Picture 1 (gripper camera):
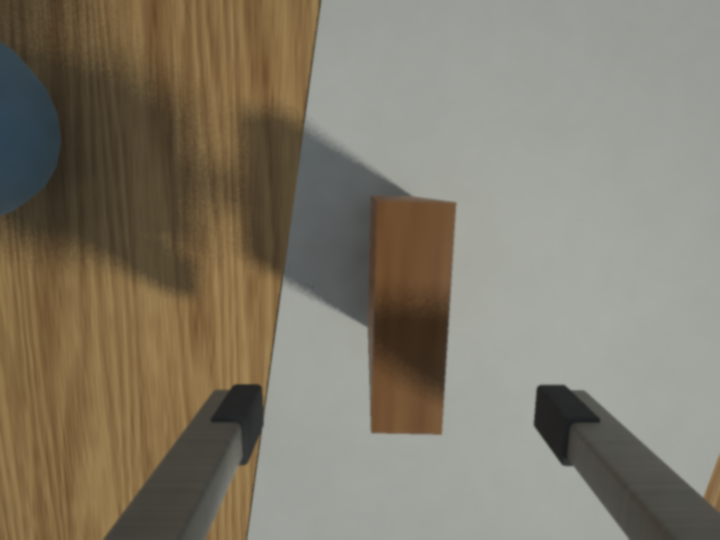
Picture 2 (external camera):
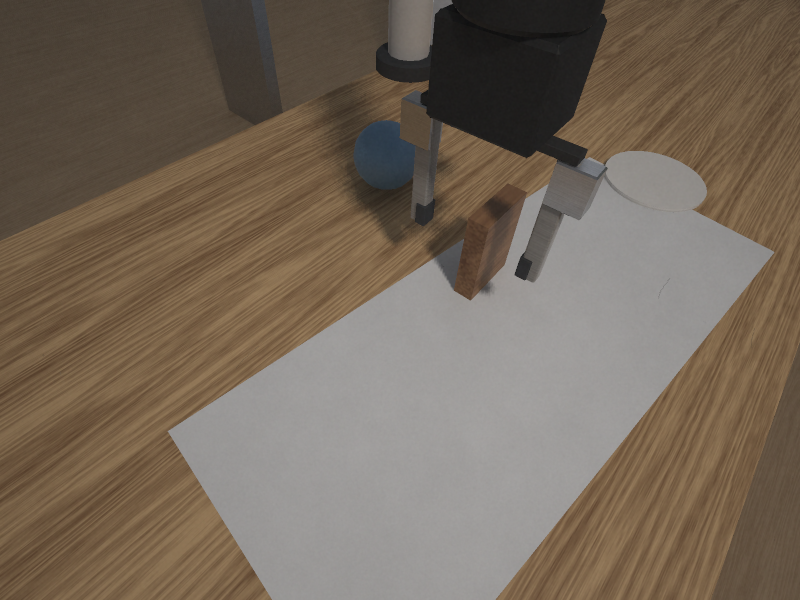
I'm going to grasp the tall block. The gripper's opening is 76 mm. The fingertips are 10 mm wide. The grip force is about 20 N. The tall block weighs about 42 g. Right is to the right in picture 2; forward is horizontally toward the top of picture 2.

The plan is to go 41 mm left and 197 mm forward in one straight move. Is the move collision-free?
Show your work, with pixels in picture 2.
Path of the gripper's tip: (471, 245) to (411, 107)
Height above the table: 59 mm to 59 mm
After 39 mm, a finger hits the tall block at (508, 210).
Answer: No.
